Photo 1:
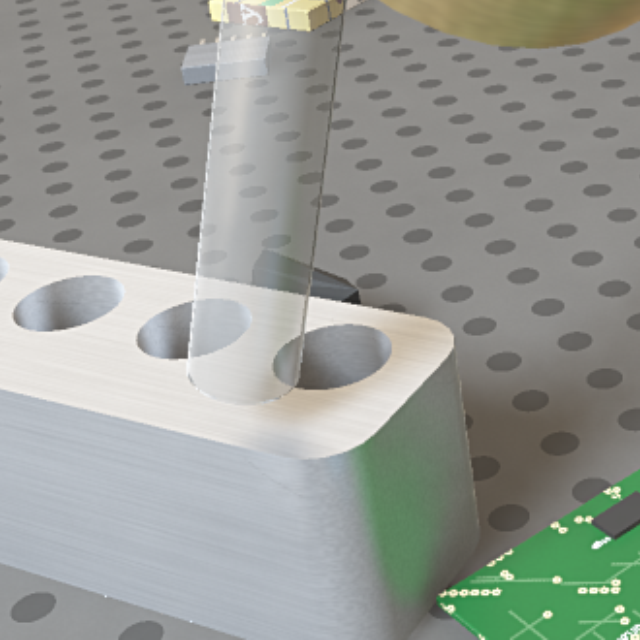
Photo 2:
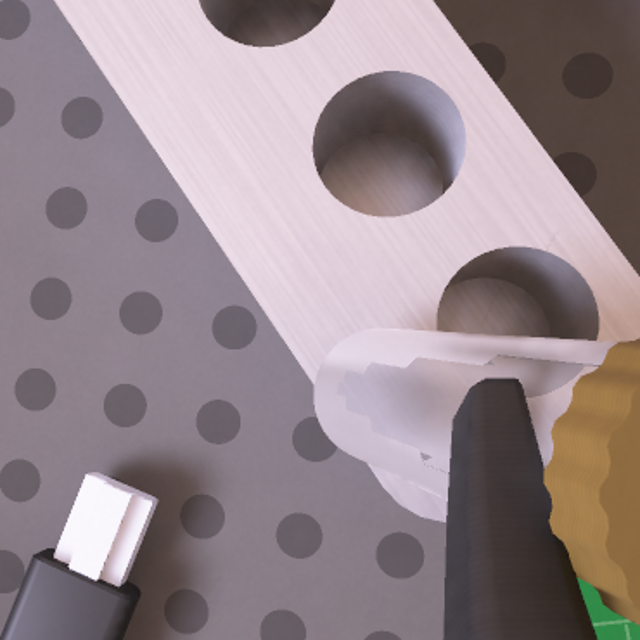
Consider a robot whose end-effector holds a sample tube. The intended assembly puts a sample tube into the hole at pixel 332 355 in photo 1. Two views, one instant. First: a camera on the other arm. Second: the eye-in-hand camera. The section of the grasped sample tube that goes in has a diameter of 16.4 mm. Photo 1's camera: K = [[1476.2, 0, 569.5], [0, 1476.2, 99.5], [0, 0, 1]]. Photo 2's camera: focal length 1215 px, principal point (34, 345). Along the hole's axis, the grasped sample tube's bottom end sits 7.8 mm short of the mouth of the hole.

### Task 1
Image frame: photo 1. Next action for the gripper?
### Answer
Tilt the sample tube's back end 15 degrees left, pivoting on its tip. Move the sample tube 13.9 mm right and 13.7 mm away from the camera. Then guide it straight in.
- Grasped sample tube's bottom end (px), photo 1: (242, 378)
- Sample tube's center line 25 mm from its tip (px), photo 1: (259, 227)
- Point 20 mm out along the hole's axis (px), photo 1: (313, 246)
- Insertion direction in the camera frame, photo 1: [0.08, 0.92, 0.38]
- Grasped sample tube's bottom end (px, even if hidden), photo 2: (378, 394)
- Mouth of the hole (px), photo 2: (516, 322)
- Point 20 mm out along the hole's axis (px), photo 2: (542, 308)
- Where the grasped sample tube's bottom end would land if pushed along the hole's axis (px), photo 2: (376, 395)
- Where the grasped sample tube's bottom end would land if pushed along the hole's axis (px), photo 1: (251, 421)
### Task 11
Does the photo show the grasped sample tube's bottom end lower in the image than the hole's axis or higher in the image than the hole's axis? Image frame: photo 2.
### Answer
Lower
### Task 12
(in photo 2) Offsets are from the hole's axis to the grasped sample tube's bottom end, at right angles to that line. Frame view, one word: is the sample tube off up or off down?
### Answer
down
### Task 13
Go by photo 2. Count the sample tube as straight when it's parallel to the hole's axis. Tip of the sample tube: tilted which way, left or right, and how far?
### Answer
14° to the left
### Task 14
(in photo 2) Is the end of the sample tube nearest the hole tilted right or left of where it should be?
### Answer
left
